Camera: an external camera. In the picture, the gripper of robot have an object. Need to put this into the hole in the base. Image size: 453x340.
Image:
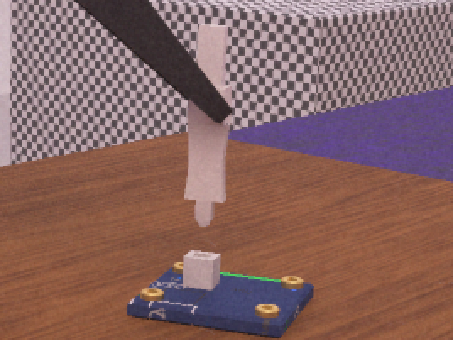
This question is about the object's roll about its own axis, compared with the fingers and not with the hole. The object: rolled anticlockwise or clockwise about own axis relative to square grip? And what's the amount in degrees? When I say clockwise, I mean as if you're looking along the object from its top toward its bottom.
Can't tell exactly from this view: somewhere between 43.0° clockwise and 6.0° anticlockwise. A closer look or another angle would help.
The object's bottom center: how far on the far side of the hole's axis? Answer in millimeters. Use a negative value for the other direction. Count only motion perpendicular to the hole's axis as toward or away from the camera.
0.1
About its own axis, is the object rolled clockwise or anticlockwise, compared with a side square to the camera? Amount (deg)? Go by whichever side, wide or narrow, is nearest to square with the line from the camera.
Hard to tell from this view: somewhere between 35.0° clockwise and 15.0° anticlockwise. I'd look again from closer, or from another side.
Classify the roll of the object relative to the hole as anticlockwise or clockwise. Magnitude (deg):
Can't tell exactly from this view: somewhere between 42.0° clockwise and 7.0° anticlockwise. I'd look again from closer, or from another side.
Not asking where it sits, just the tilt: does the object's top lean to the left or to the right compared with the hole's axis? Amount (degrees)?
left, 0.2°
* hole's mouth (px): [202, 255]
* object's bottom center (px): [203, 225]
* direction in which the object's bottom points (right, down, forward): [-0.02, 0.96, 0.29]
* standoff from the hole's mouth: 8.9 mm
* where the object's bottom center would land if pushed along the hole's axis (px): [202, 255]
